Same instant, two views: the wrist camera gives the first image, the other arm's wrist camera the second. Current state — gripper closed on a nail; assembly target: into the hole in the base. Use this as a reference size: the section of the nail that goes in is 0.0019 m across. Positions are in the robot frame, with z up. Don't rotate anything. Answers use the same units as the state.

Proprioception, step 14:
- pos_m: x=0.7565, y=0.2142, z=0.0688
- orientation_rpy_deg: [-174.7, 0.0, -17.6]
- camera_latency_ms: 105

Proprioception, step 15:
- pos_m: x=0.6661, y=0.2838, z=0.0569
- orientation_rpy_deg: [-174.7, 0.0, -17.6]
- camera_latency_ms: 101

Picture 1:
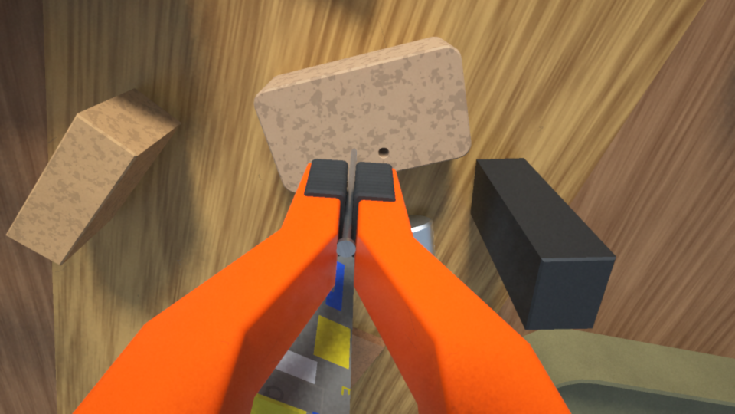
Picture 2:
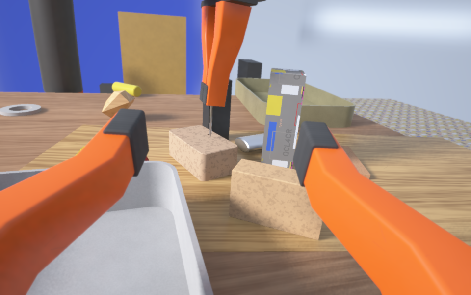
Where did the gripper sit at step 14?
x=0.7565, y=0.2142, z=0.0688
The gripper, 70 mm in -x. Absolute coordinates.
x=0.5961, y=0.2838, z=0.0569
